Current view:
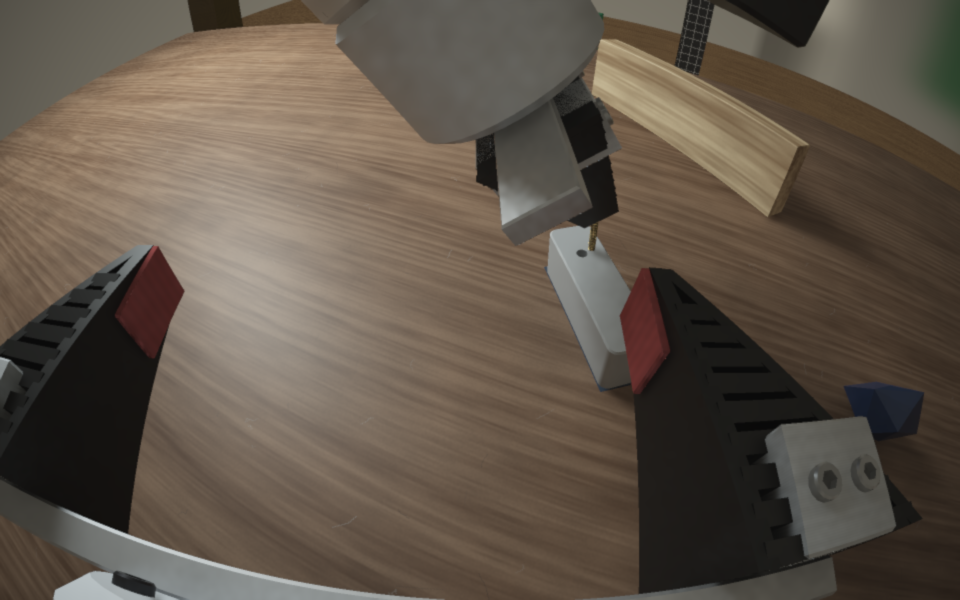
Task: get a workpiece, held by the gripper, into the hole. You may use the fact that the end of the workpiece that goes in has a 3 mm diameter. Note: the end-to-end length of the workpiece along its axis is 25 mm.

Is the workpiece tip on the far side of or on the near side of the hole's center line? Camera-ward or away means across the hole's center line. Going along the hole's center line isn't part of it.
far side
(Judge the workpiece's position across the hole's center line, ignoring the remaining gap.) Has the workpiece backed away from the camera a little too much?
Yes
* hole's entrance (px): [582, 253]
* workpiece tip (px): [591, 249]
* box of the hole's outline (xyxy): [576, 249, 587, 257]
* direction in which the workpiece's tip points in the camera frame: [0.05, 0.72, 0.70]
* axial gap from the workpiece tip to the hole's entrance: 0.2 mm
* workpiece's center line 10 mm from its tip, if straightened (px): [594, 229]
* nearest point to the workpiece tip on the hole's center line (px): [582, 252]
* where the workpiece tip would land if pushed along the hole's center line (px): [591, 249]
